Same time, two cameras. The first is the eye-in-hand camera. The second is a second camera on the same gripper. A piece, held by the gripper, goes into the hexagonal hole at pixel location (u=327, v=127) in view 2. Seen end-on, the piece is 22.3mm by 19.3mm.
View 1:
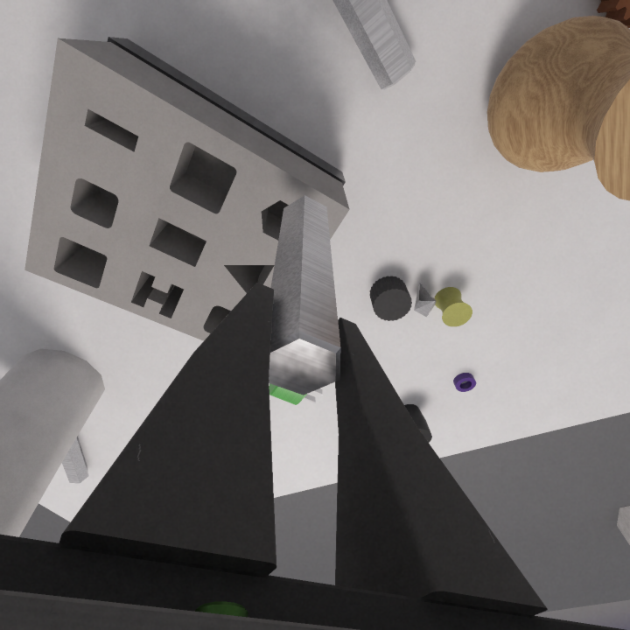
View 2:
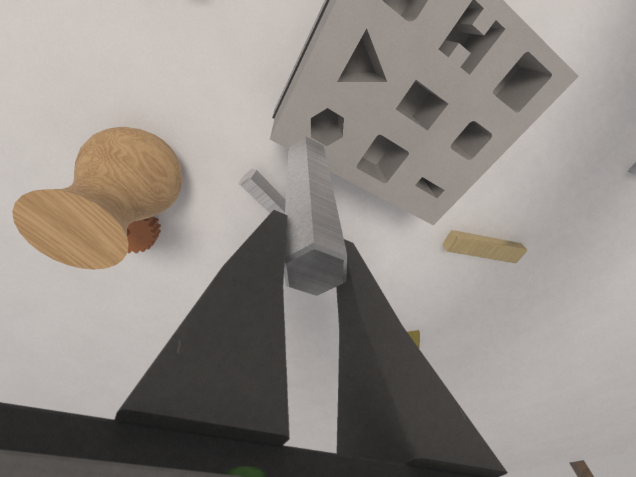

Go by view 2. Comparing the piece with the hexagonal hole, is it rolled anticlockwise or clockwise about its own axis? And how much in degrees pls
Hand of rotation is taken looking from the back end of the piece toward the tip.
2° anticlockwise
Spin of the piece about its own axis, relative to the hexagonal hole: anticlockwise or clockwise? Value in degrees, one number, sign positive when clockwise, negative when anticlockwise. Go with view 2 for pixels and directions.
-2
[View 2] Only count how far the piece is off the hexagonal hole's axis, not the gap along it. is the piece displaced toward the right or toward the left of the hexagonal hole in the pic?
toward the left
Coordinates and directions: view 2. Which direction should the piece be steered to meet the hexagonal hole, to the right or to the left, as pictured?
It should be steered to the right.
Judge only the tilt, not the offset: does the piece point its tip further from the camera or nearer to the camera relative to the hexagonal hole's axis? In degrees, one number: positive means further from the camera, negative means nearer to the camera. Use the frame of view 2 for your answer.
1
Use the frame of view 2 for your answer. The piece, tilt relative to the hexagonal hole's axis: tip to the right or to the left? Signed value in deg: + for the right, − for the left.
-1
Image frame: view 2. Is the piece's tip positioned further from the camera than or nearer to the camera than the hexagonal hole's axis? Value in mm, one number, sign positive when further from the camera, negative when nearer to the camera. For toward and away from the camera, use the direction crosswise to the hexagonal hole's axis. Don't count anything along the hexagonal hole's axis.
7
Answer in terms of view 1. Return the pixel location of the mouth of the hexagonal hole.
(281, 222)
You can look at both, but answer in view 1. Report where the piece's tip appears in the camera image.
(305, 218)
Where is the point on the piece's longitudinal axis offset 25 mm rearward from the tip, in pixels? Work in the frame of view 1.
(305, 242)
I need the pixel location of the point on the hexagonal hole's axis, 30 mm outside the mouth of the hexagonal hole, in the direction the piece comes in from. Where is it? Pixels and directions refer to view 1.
(277, 246)
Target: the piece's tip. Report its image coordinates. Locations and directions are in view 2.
(306, 155)
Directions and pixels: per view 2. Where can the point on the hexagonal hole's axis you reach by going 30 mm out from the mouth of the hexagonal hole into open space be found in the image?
(331, 146)
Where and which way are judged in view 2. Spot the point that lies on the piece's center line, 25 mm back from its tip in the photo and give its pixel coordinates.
(308, 173)
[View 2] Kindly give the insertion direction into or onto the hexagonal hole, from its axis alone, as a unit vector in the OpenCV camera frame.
[-0.06, -0.61, 0.79]
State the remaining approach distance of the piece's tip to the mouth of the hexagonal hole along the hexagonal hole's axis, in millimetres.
19 mm
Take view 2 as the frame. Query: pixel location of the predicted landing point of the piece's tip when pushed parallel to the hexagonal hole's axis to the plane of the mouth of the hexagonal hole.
(306, 143)
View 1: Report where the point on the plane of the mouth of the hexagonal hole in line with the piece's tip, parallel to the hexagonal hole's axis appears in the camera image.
(305, 204)
